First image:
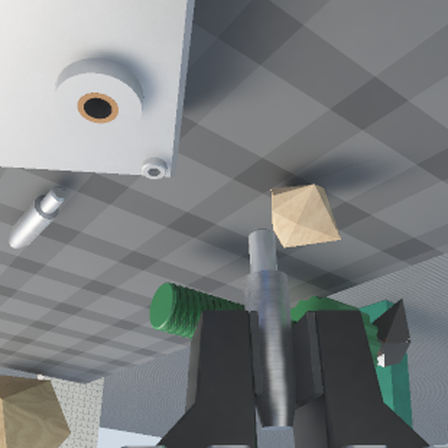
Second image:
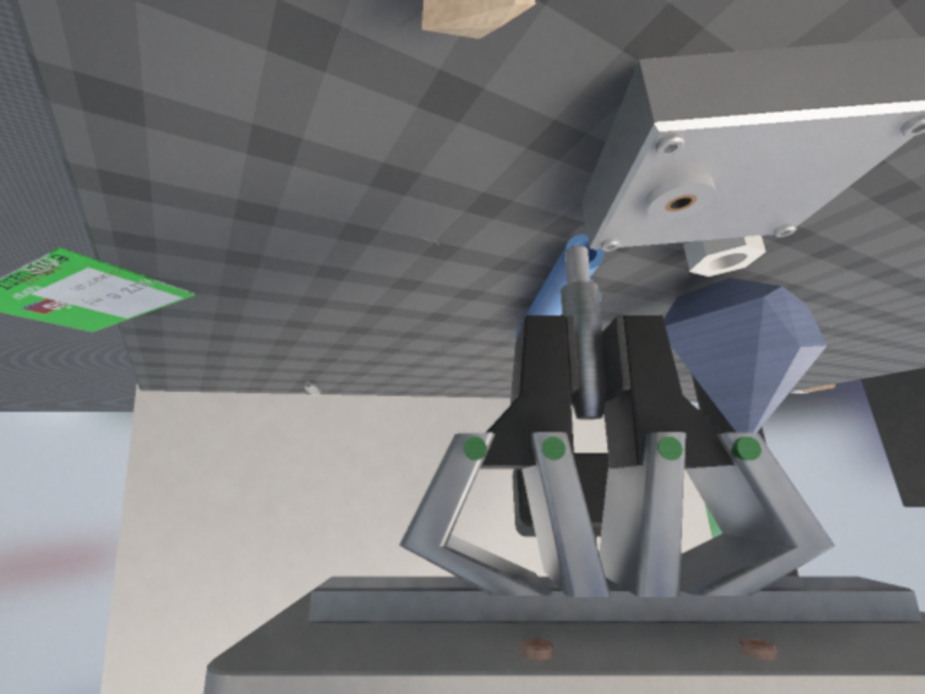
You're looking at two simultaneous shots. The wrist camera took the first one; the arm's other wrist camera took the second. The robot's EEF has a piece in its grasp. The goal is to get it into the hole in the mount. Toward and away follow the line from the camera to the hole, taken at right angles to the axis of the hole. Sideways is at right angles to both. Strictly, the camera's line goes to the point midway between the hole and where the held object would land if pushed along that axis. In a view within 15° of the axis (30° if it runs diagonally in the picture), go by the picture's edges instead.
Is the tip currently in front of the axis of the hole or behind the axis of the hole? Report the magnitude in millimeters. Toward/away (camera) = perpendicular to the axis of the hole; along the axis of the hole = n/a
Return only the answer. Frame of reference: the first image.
behind, 14.7 mm
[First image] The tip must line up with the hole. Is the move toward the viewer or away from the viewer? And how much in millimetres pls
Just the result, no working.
toward, 14.7 mm
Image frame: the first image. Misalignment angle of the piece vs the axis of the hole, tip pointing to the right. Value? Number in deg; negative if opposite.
-5
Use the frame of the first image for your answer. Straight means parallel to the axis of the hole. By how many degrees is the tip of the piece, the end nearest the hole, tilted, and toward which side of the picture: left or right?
5° to the left
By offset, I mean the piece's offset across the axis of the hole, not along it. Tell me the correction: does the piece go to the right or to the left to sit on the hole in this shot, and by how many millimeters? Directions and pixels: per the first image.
To the left, 36.1 millimeters
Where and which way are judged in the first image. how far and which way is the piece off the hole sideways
36.1 mm right
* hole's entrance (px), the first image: (97, 108)
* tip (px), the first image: (261, 232)
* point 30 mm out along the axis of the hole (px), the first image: (81, 237)
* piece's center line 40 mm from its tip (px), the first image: (275, 415)
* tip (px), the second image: (575, 248)
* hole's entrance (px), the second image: (680, 203)
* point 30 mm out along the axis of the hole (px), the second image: (704, 298)
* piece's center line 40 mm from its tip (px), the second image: (588, 406)
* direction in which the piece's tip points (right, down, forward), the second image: [0.00, -0.96, 0.29]
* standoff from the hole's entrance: 18.7 mm
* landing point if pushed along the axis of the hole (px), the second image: (565, 185)
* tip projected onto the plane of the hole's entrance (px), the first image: (261, 160)
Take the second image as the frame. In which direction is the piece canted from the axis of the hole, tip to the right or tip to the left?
right
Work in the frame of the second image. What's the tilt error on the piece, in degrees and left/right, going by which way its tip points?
4° right
